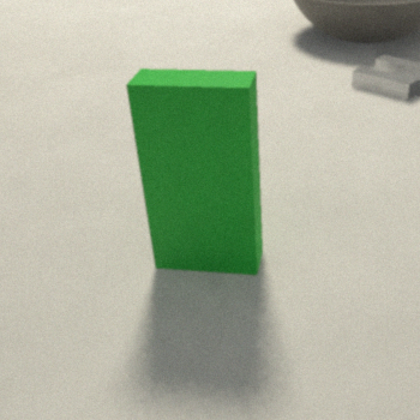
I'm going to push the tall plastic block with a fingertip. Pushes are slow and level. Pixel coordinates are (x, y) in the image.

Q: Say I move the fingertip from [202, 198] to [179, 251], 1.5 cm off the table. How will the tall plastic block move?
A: It slides, and turns counterclockwise by about 55° (seen from above).
